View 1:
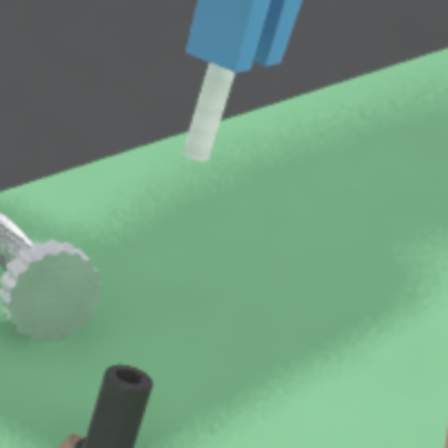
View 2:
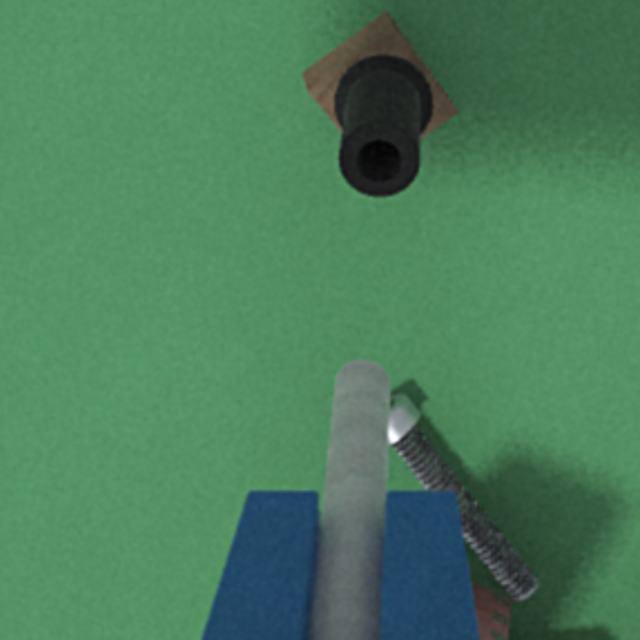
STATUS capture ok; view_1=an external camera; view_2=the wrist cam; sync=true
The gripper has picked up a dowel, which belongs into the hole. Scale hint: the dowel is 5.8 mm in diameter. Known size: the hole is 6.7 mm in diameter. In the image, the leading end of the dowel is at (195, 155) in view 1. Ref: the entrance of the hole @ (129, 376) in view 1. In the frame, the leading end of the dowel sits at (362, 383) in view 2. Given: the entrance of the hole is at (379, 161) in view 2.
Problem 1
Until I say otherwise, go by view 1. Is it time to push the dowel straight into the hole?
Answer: Yes. It's lined up and straight, so guide it straight in.
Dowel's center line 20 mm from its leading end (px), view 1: (220, 73)
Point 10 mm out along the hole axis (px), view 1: (140, 341)
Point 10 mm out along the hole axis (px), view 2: (377, 189)
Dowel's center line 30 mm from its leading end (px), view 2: (349, 577)
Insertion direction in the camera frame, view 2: [0.00, -0.43, 0.90]
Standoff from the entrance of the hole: 59.3 mm
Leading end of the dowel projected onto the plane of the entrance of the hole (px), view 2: (379, 161)
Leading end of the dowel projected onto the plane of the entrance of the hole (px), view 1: (129, 376)
